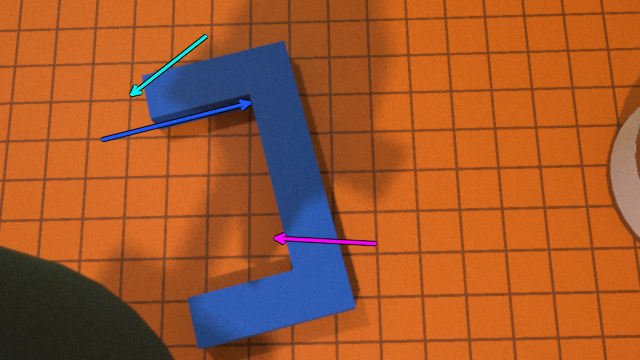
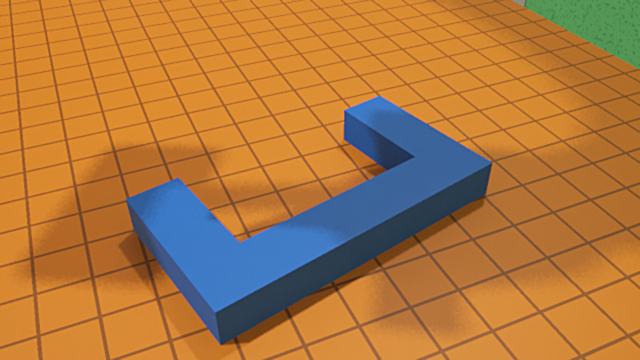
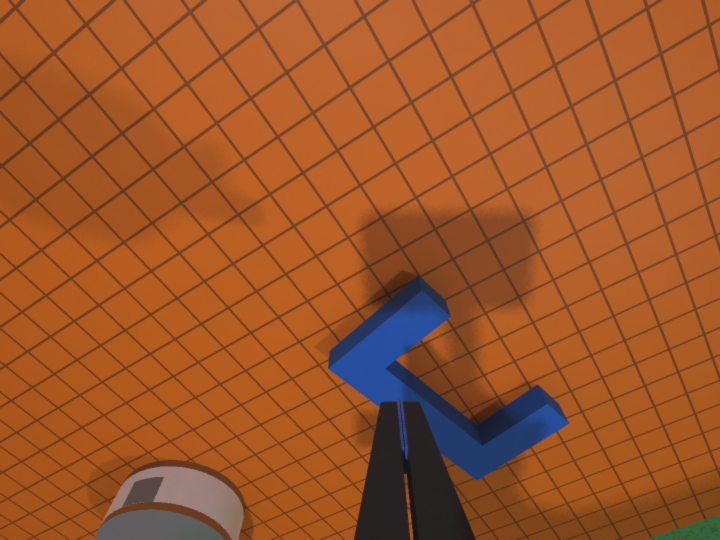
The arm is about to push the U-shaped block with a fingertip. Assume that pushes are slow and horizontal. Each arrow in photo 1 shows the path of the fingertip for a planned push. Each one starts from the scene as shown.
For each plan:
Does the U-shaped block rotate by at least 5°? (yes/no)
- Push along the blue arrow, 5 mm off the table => yes
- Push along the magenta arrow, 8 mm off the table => yes
